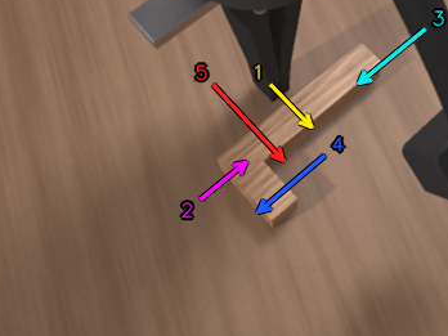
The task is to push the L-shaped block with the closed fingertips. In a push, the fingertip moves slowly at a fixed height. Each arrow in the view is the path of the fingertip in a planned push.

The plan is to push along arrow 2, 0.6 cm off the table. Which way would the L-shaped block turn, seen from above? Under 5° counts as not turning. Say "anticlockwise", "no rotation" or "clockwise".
no rotation
